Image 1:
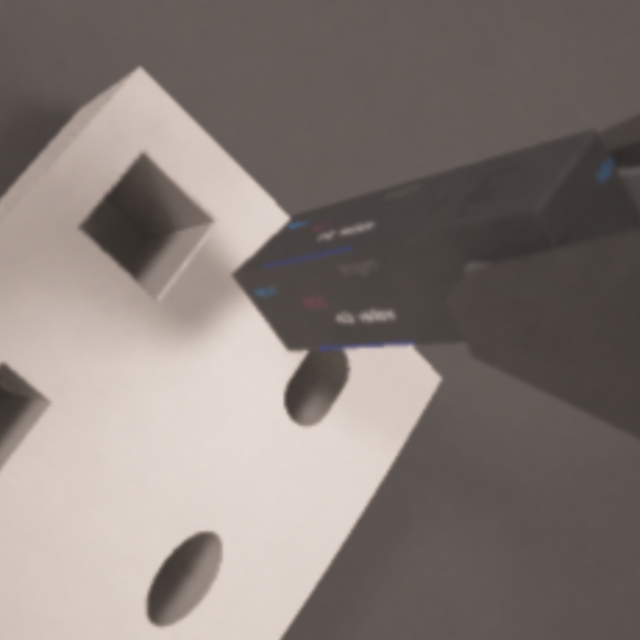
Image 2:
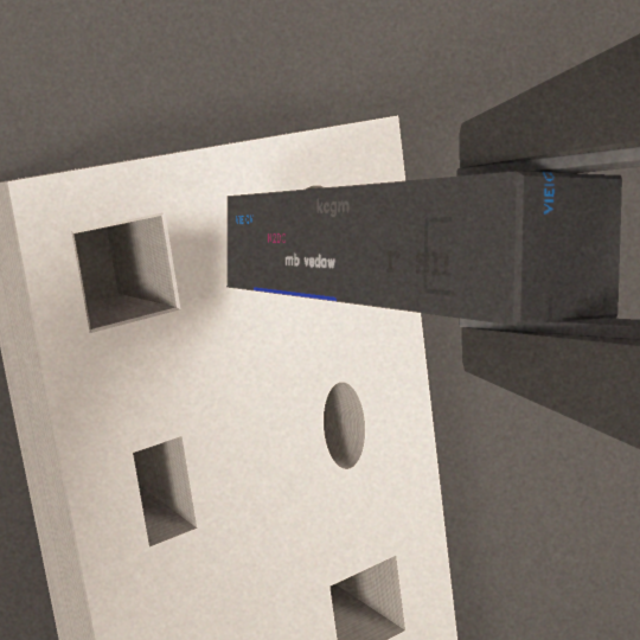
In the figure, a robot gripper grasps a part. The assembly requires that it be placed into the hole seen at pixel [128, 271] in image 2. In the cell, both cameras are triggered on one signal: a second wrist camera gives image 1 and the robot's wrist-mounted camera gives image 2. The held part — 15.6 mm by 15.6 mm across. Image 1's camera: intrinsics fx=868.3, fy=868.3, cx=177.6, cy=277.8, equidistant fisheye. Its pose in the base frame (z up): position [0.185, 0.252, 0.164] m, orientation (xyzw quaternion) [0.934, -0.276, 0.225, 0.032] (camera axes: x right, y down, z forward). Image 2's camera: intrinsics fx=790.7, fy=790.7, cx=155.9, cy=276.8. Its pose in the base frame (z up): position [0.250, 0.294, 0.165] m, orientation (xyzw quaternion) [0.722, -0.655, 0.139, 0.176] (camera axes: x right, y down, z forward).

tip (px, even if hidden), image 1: [289, 283]
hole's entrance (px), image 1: [151, 224]
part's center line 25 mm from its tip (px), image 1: [389, 265]
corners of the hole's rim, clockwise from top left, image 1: [144, 151], [216, 221], [157, 298], [81, 227]
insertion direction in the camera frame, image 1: [-0.44, 0.07, 0.90]
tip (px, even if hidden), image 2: [264, 241]
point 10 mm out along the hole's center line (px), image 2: [151, 275]
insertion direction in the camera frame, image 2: [-0.43, -0.07, 0.90]
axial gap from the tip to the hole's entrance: 16.8 mm
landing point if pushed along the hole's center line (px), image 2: [216, 238]
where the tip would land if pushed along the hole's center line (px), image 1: [237, 288]

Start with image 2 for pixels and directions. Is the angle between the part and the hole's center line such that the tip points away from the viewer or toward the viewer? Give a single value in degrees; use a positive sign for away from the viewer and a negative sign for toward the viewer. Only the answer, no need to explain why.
2

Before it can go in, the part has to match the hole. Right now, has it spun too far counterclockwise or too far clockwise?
clockwise

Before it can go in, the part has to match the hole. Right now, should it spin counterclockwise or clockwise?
counterclockwise

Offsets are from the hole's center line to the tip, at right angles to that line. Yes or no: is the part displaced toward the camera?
No

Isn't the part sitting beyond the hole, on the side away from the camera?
Yes

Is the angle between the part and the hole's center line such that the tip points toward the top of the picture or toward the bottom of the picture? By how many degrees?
down, 1°
